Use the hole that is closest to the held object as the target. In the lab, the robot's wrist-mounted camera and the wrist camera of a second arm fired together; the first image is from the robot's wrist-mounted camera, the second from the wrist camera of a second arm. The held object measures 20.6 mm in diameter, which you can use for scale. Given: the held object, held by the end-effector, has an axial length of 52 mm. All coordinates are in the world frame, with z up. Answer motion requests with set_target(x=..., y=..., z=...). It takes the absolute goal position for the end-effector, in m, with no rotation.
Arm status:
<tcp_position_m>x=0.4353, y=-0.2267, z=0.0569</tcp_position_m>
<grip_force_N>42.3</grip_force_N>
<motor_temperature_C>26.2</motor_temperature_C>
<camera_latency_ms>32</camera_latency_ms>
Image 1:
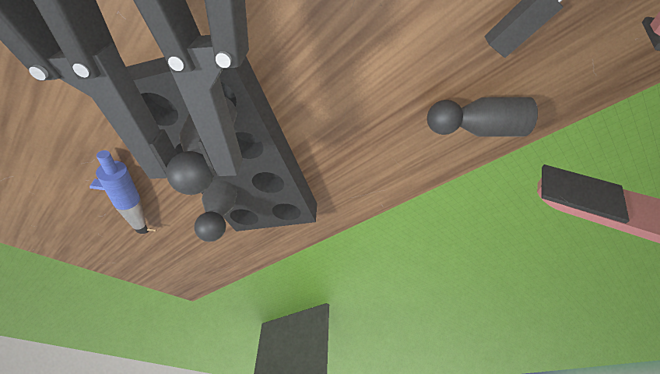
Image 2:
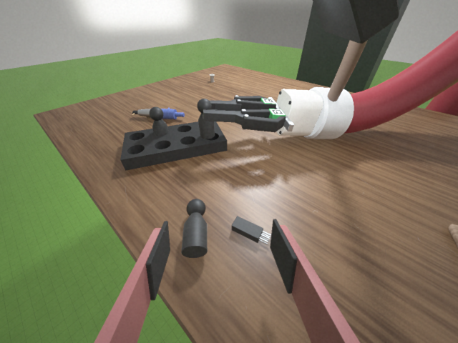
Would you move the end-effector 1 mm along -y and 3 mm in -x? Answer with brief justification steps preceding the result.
Now at x=0.4353, y=-0.2267, z=0.0569
Move by x=-0.0030, y=-0.0010, z=0.0000
x: 0.4353 - 0.0030 = 0.4323
y: -0.2267 - 0.0010 = -0.2277
z: 0.0569 + 0.0000 = 0.0569
Answer: set_target(x=0.4323, y=-0.2277, z=0.0569)
